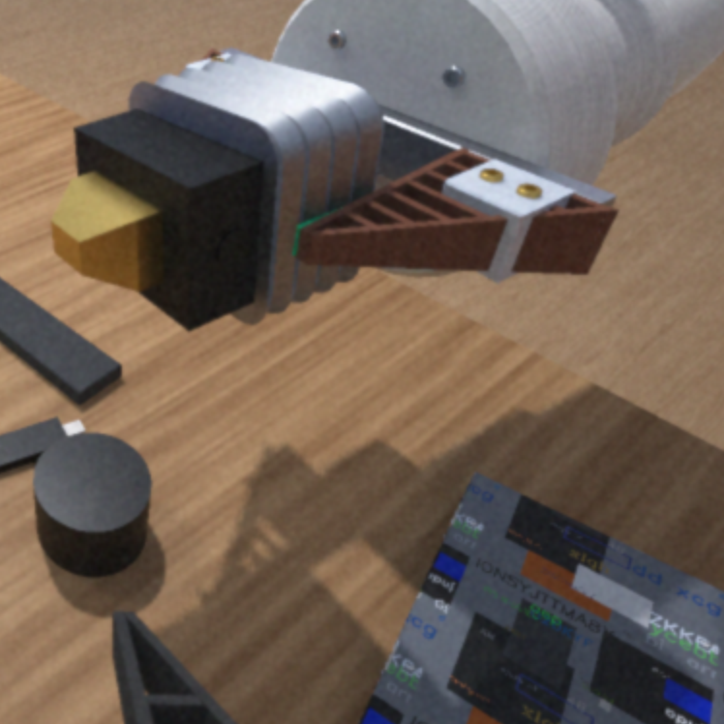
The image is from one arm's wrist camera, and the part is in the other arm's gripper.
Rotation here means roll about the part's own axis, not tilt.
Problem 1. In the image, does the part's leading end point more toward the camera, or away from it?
toward
